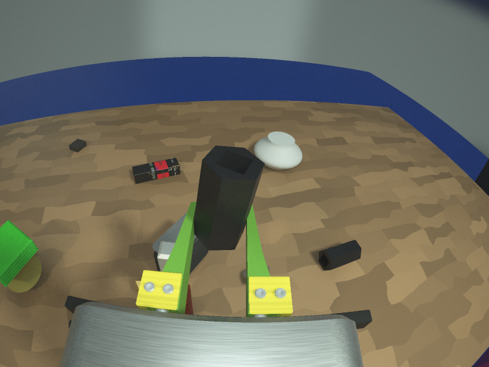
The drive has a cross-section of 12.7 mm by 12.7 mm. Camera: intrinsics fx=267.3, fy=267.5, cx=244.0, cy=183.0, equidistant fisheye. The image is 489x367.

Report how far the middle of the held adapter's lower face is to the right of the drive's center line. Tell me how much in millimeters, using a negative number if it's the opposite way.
+28.0
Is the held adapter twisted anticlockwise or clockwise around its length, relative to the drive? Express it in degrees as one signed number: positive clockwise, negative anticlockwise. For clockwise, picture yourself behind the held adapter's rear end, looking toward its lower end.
+19.0
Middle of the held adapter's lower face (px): (218, 232)
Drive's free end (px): (169, 248)
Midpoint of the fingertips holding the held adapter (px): (221, 207)
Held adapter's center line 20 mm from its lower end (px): (224, 206)
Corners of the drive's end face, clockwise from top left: (162, 240), (179, 242), (176, 256), (158, 254)
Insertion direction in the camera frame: [-0.12, 0.76, 0.64]
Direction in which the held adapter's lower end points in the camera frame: [-0.21, 0.77, 0.61]
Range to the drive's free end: 15.8 cm
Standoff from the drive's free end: 15.3 mm
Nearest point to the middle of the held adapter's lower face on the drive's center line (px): (166, 232)
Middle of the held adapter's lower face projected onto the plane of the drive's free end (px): (217, 248)
